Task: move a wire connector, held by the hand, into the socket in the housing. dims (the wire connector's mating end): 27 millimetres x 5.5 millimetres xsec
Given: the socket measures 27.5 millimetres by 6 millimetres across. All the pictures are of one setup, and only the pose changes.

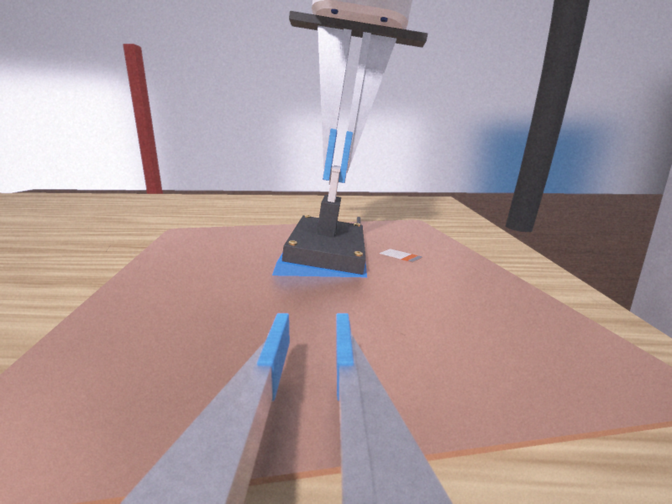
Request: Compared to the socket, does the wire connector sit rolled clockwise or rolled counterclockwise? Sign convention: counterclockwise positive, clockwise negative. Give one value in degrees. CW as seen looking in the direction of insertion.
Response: 0.0
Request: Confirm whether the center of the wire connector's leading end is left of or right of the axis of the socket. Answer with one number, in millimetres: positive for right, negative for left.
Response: 0.0
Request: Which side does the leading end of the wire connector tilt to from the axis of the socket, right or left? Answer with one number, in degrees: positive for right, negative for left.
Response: 0.0
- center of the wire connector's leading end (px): (331, 199)
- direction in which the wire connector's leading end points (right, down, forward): [-0.15, 0.94, 0.31]

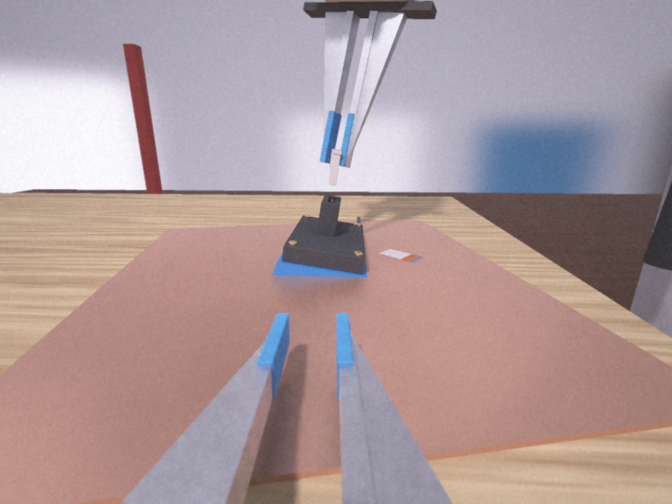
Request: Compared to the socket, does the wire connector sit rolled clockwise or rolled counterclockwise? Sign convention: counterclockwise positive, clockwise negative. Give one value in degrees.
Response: +3.5
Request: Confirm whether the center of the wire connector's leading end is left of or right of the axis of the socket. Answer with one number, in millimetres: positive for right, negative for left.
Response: -1.7
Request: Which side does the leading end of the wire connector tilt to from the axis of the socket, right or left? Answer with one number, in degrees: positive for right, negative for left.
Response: 0.0
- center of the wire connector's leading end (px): (332, 182)
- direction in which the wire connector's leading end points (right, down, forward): [-0.15, 0.94, 0.31]
